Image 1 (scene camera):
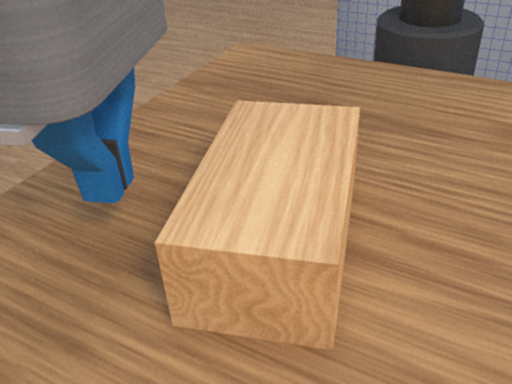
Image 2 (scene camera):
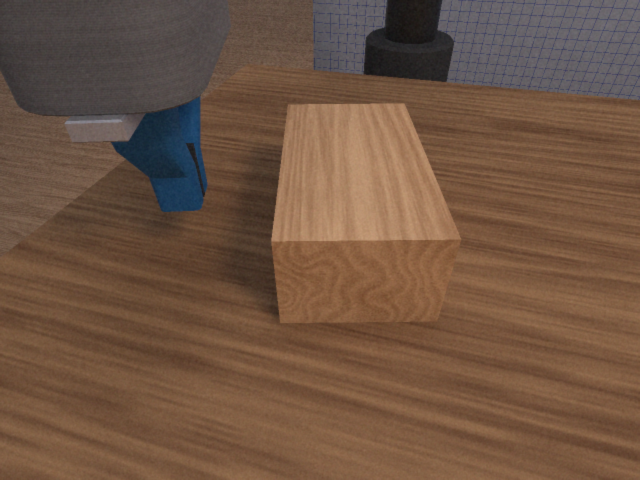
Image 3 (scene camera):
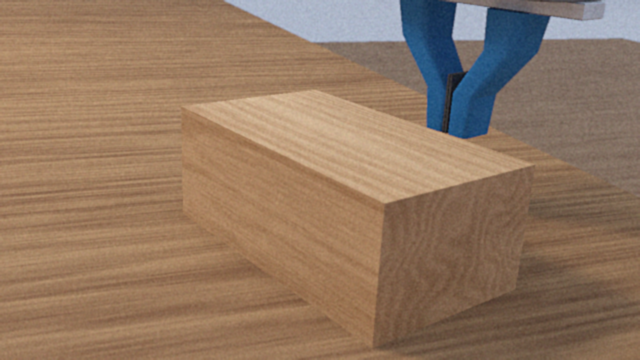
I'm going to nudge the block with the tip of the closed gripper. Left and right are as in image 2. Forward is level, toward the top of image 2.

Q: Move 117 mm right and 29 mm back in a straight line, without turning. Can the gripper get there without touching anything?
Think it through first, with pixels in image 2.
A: Path of the gripper's tip: (185, 196) to (465, 237)
Height above the table: 32 mm to 32 mm
After 36 mm, a finger hits the block at (277, 199).
Answer: No
